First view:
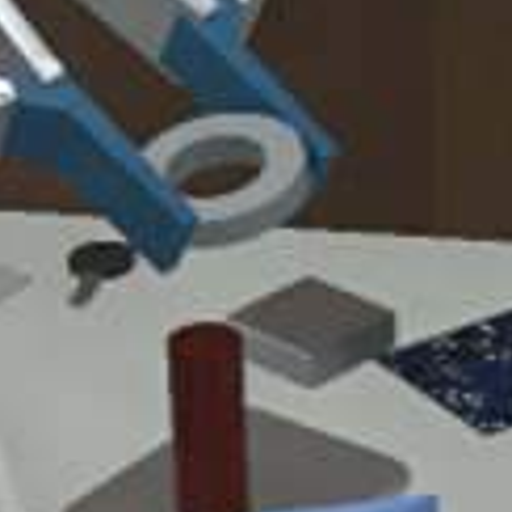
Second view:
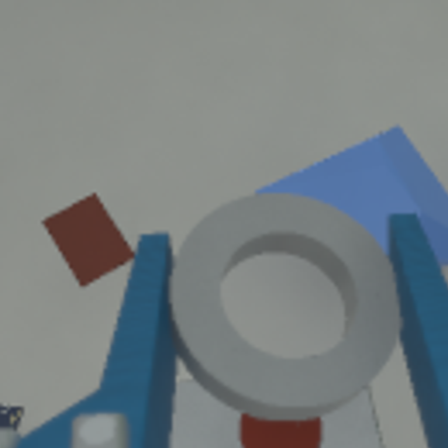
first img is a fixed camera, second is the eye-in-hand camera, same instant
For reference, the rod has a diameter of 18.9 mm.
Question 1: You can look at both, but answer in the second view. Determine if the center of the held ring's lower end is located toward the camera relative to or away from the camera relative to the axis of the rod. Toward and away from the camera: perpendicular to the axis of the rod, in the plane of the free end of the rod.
Away
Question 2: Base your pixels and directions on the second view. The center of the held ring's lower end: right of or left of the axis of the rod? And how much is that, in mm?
3.2 mm right
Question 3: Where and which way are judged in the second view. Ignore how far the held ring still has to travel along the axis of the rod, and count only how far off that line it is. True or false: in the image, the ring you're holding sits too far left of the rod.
False
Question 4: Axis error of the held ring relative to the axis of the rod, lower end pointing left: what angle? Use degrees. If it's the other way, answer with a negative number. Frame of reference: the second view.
14
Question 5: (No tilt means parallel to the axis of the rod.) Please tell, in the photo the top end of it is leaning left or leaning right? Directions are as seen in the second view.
right
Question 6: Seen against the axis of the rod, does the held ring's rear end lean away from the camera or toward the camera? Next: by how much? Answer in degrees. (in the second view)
1° away
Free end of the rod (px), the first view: [204, 339]
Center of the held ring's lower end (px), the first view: [221, 193]
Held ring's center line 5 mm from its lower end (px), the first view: [217, 176]
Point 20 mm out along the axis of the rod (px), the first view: [200, 266]
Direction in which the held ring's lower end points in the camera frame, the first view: [0.26, 0.77, 0.59]
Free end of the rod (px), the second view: [280, 427]
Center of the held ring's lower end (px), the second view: [281, 311]
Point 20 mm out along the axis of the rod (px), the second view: [276, 404]
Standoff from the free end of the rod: 43.4 mm
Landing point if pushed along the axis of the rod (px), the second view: [288, 380]
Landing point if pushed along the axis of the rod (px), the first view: [229, 358]
